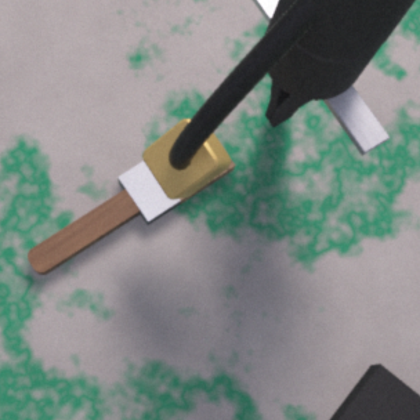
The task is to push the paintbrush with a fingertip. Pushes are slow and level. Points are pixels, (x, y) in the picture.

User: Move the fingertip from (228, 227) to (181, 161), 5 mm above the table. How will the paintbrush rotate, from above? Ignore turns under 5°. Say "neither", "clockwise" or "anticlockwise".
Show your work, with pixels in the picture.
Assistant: In the picture, it goes mostly up.
The center of mass is at (139, 197).
The push's line passes right of the center of mass.
Pushing up, right of the center of mass, turns it counterclockwise.
Answer: anticlockwise
